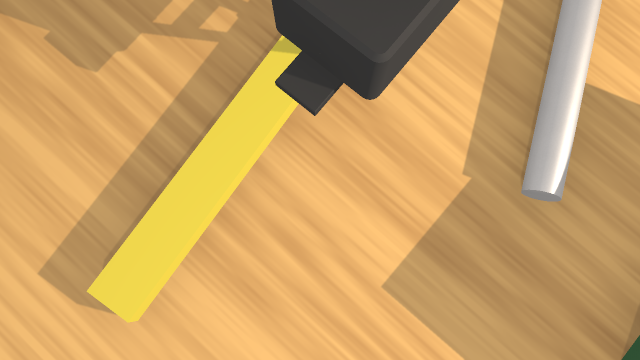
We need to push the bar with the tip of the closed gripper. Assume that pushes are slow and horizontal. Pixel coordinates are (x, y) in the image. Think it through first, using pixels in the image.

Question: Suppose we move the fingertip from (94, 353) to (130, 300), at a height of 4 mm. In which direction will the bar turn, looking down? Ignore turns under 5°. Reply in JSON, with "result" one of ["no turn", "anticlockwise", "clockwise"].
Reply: Center of mass: (234, 144)
The line of the push goes through the center of mass.
That leaves almost no lever to turn it.
Answer: {"result": "no turn"}
